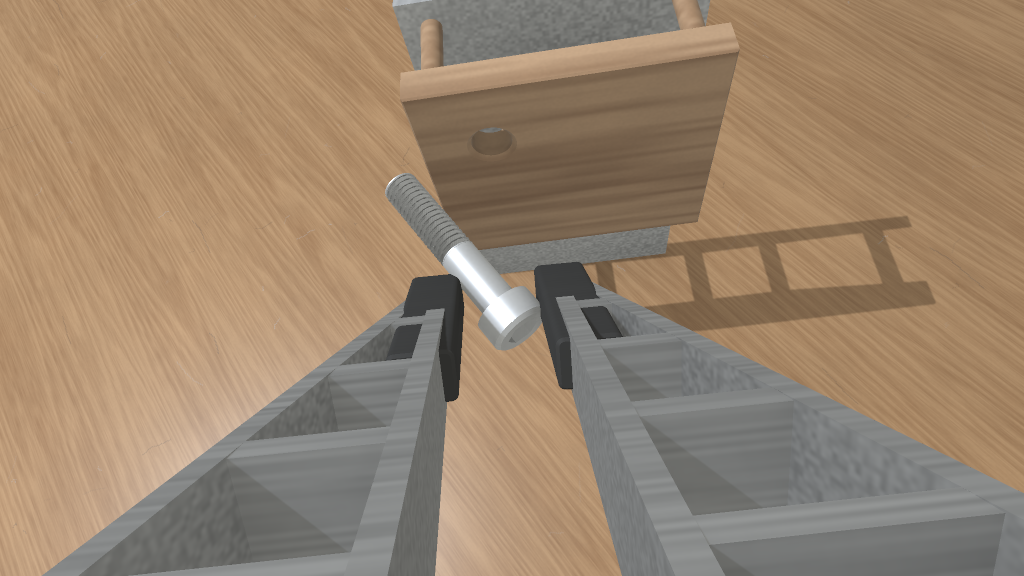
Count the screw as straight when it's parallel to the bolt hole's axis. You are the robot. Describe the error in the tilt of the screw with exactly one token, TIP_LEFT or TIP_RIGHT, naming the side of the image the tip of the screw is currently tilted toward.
TIP_LEFT
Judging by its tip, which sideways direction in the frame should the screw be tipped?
Right
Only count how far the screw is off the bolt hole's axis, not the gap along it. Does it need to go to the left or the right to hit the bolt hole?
right
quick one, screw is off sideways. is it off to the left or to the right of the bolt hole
to the left
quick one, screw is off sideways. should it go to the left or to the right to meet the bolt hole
to the right
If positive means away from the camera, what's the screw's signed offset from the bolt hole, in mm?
+5 mm
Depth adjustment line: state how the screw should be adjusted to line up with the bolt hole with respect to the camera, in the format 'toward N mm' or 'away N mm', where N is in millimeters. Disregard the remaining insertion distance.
toward 5 mm
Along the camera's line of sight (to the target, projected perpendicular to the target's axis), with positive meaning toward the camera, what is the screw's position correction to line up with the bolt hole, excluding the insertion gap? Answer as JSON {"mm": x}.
{"mm": 5}
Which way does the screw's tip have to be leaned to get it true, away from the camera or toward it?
Toward
